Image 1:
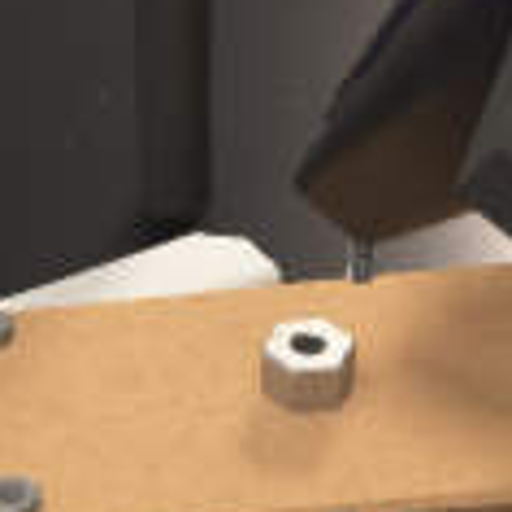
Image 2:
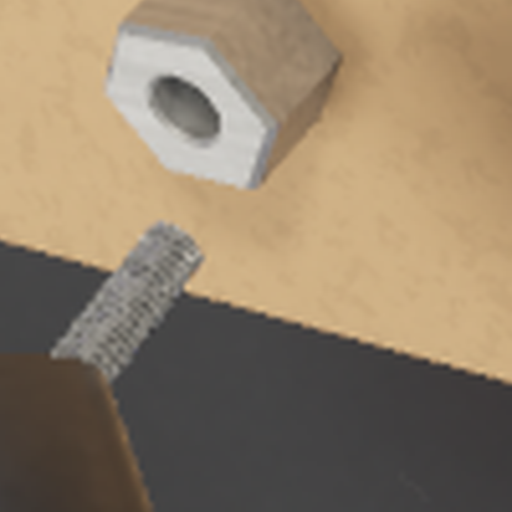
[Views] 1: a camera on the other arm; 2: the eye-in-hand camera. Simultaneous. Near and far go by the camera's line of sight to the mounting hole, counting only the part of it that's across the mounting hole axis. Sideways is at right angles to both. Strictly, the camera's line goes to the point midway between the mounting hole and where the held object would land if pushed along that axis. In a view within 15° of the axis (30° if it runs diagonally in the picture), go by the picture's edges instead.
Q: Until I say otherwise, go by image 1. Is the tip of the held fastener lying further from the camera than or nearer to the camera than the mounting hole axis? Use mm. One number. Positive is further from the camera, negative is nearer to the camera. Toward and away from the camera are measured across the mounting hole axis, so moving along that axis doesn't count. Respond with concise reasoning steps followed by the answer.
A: Image 1: tip at (361, 276), mounting hole at (308, 343)
Image 2: tip at (177, 242), mounting hole at (184, 111)
Let g be the gap along the axis, d the offset away from image 1's camera, and s the offset to the right in image 1
s ≈ 5.4 mm
In image 1 it looks 7.4 mm out along the axis: 0.8 g + 0.6 d - 0.01 s = 7.4
In image 2 it looks 4.5 mm out along the axis: 0.82 g - 0.48 d - 0.31 s = 4.5
Solving: g = 8.3 mm, d = 1.3 mm
So: 1.3
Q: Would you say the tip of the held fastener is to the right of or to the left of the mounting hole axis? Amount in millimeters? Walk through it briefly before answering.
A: Tip at (361, 276), mounting hole at (308, 343)
Gap along the axis ≈ 8.3 mm
Pushed straight in, it lands at (358, 338)
Its miss has a component of 50.2 px to the right
Scale that way ≈ 9.24 px/mm
Offset = 50.2 / 9.24 = 5.4 mm
So: right, 5.4 mm
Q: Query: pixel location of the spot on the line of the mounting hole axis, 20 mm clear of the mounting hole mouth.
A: (312, 190)
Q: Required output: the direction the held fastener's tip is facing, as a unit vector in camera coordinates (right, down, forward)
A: [0.10, 0.76, 0.64]
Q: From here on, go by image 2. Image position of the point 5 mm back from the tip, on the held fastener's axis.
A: (116, 322)
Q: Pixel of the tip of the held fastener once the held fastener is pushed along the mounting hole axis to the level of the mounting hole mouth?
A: (278, 130)
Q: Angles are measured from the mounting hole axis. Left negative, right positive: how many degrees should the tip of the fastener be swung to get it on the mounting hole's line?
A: 4°
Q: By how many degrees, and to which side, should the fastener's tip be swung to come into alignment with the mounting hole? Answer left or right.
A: 4 degrees, right
